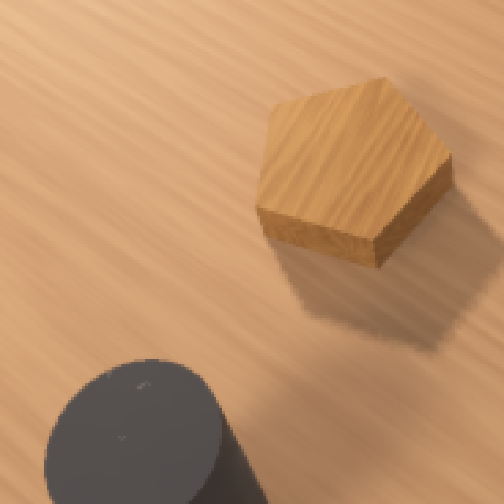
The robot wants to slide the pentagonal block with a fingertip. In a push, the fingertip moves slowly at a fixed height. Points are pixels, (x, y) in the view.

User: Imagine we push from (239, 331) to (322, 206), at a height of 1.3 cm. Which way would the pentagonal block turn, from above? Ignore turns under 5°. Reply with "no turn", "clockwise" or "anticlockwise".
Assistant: no turn
